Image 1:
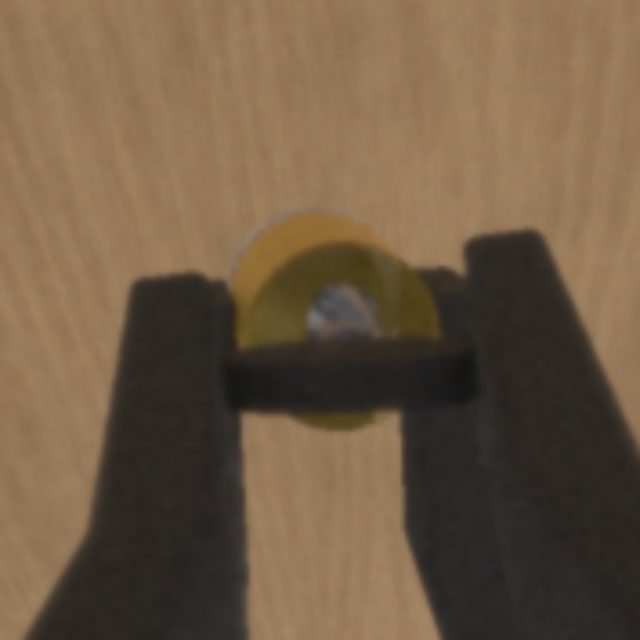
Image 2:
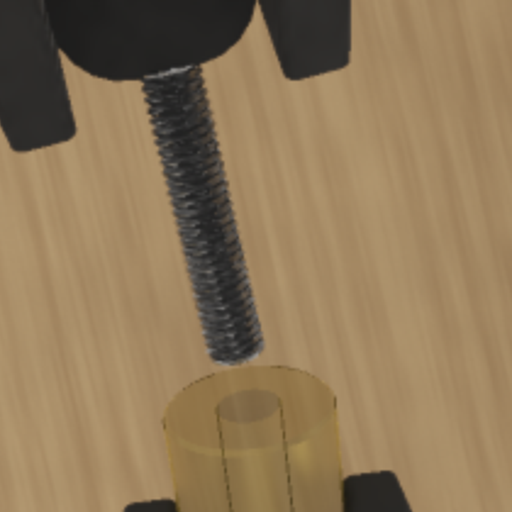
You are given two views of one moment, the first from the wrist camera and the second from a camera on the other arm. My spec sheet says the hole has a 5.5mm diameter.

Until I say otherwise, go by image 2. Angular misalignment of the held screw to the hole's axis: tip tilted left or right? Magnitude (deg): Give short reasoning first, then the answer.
Tip at (237, 353)
20 mm back along its center line: (180, 114)
If it were straight, that would be at (206, 114)
The difference has a component of 26.5 px left
At about 13.29 px/mm, that's 26.5 / 13.29 = 2.0 mm
Its rear end leans asin(2.0 / 20) = 6° that way, so its tip points right
So: 6 degrees right
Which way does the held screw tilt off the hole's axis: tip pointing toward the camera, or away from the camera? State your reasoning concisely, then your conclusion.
Tip at (237, 353)
20 mm back along its center line: (180, 114)
If it were straight, that would be at (206, 114)
The difference has a component of 5.4 px away from the camera
At about 4.48 px/mm, that's 5.4 / 4.48 = 1.2 mm
Its rear end leans asin(1.2 / 20) = 3° that way, so its tip points toward the camera
So: toward
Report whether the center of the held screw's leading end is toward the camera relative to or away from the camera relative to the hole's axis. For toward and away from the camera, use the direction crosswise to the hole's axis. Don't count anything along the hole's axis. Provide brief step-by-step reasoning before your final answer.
Image 2: tip at (237, 353), hole at (248, 405)
Image 1: tip at (342, 317), hole at (343, 338)
Let g be the gap along the axis, d the offset away from image 2's camera, and s the offset to the right in image 2
s ≈ -0.4 mm
In image 2 it looks 4.4 mm out along the axis: 0.87 g + 0.49 d = 4.4
In image 1 it looks -1.3 mm out along the axis: 0.22 g - 0.85 d + 0.49 s = -1.3
Solving: g = 3.8 mm, d = 2.3 mm
So: away
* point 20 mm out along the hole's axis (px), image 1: (378, 393)
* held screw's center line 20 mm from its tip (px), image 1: (347, 354)
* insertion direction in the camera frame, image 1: [-0.09, -0.24, 0.97]
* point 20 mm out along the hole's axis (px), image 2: (219, 173)
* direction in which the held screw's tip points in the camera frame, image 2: [0.21, 0.80, 0.56]
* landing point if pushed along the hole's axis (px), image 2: (242, 393)
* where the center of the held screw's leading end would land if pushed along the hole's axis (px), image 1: (337, 308)
